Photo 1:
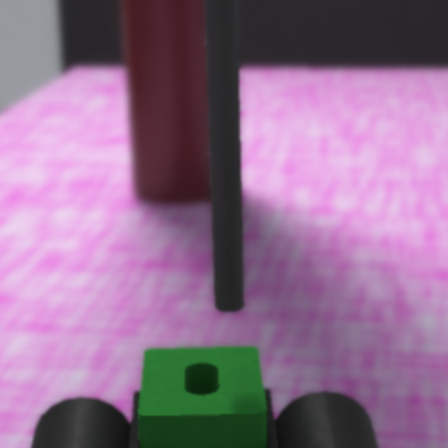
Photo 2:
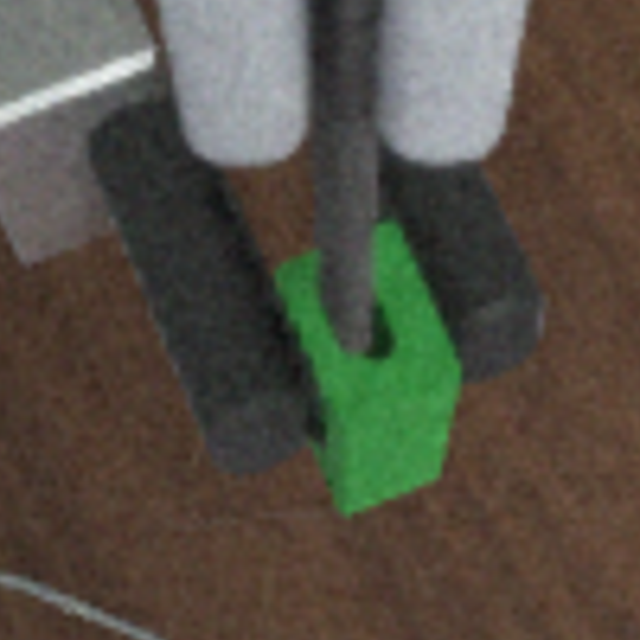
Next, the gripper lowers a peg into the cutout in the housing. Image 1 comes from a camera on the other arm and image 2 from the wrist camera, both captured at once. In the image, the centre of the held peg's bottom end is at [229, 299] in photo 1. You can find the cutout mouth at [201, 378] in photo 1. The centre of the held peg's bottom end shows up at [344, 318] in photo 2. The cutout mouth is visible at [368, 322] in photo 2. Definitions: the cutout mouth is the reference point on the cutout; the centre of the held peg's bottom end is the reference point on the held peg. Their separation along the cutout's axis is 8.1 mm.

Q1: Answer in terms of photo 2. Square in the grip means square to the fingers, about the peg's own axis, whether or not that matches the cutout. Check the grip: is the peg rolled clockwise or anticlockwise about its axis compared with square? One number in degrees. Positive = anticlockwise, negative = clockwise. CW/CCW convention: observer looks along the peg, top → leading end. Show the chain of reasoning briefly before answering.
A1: Across its leading end, its midline runs from [328, 324] to [360, 311]
Square in the fingers, that would run from [327, 318] to [361, 317]
So it's rolled about 22° anticlockwise
Final answer: 22

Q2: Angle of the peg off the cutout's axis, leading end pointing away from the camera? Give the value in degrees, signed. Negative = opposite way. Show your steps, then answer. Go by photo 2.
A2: If it were straight, the peg would be seen about 19° from end-on
It's seen about 21° from end-on
Its top leans 21 - 19 = 2° further from the camera, so its leading end points nearer to the camera
Final answer: -2

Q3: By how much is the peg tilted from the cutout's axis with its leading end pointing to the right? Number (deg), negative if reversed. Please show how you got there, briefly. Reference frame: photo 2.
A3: Leading end at [344, 318]
50 mm back along its center line: [342, 20]
If it were straight, that would be at [345, 47]
The difference has a component of 3.5 px to the left
At about 16.56 px/mm, that's 3.5 / 16.56 = 0.2 mm
Its top leans asin(0.2 / 50) = 0° that way
Final answer: 0

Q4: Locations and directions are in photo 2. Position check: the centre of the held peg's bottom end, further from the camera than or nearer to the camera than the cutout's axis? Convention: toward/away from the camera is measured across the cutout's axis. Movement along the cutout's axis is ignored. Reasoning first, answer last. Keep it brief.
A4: Photo 2: leading end at [344, 318], cutout at [368, 322]
Photo 1: leading end at [229, 299], cutout at [201, 378]
Let g be the gap along the axis, d the offset away from photo 2's camera, and s the offset to the right in photo 2
s ≈ -2.2 mm
In photo 2 it looks 0.3 mm out along the axis: 0.32 g + 0.95 d + 0.02 s = 0.3
In photo 1 it looks 7.9 mm out along the axis: 0.91 g - 0.37 d + 0.17 s = 7.9
Solving: g = 8.1 mm, d = -2.4 mm
Final answer: Nearer

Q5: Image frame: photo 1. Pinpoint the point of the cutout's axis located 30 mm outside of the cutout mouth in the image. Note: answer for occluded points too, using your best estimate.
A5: [194, 86]

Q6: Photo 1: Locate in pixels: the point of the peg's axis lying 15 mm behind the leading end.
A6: [225, 155]

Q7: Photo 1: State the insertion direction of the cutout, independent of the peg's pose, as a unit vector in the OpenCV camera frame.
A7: [0.03, 0.95, 0.32]

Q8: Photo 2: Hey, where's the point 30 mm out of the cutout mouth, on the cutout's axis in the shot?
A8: [373, 194]

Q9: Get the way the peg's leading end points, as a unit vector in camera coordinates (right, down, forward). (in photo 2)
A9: [0.02, 0.22, 0.98]

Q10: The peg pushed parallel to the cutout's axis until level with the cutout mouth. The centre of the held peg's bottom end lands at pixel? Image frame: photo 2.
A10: [344, 346]

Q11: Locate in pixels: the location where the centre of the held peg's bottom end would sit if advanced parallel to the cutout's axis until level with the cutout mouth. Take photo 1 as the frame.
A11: [230, 372]

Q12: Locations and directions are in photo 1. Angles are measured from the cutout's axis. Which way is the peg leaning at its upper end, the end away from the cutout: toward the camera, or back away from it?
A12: Toward the camera

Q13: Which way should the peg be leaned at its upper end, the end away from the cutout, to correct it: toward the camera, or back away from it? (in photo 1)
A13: Back away from it
